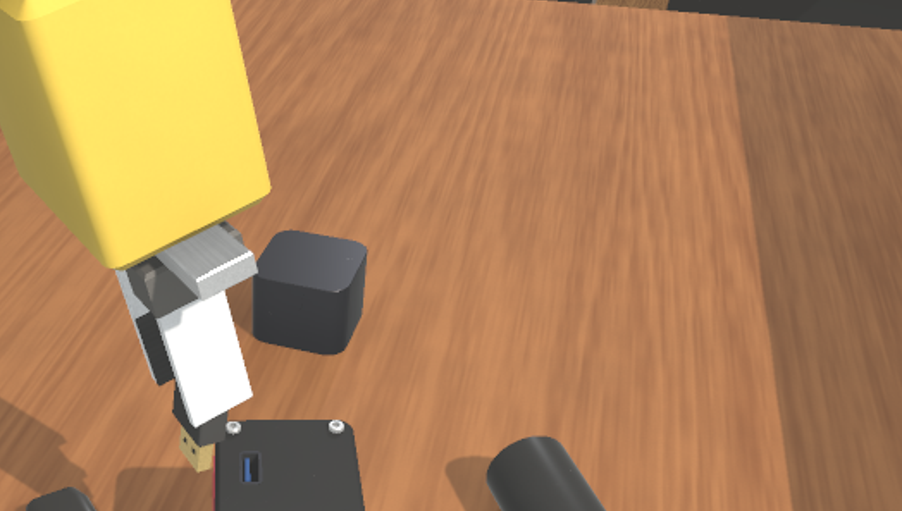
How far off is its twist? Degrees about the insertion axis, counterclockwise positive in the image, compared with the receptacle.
+29

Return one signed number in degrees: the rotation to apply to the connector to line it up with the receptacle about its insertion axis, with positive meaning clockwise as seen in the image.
29

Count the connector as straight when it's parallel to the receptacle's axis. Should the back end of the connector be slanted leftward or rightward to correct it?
It should be slanted leftward.

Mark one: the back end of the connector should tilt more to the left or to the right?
left

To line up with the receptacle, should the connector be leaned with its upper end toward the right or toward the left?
Its upper end should be leaned toward the left.

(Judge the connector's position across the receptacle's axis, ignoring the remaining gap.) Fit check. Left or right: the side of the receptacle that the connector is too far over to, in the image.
Left

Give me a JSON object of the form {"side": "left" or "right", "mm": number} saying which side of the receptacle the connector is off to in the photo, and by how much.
{"side": "left", "mm": 16.5}

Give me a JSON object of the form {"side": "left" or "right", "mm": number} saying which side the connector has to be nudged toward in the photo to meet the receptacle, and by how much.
{"side": "right", "mm": 16.5}
